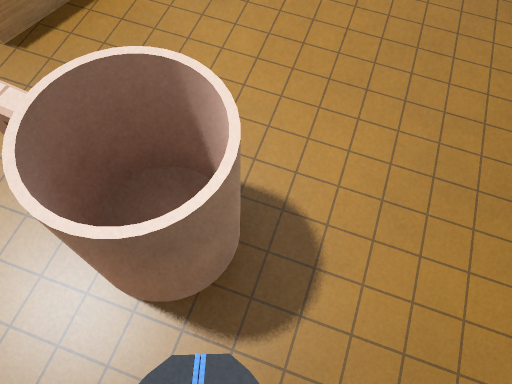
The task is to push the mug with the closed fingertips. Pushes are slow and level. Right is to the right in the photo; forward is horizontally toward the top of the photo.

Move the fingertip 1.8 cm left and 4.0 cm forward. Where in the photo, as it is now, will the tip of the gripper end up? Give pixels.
(154, 233)

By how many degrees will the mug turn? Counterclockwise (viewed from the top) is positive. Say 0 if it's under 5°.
0
